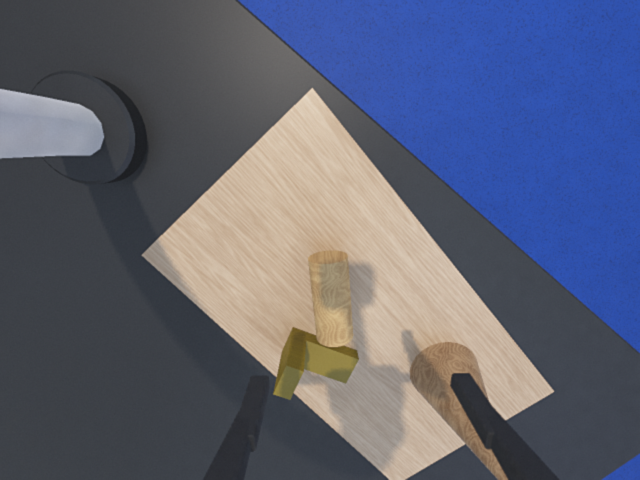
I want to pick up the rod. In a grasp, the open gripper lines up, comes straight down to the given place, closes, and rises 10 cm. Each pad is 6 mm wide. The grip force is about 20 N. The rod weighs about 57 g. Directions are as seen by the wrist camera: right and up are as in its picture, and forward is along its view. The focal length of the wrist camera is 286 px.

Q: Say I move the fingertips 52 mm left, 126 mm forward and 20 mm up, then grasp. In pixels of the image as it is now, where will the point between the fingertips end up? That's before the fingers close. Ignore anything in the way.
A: (288, 296)

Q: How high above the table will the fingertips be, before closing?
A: 21 mm

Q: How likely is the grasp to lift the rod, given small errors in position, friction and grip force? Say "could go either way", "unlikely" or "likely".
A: unlikely

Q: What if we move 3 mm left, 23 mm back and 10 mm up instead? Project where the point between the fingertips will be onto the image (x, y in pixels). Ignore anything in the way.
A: (360, 383)

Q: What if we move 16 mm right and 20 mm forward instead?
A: (380, 364)
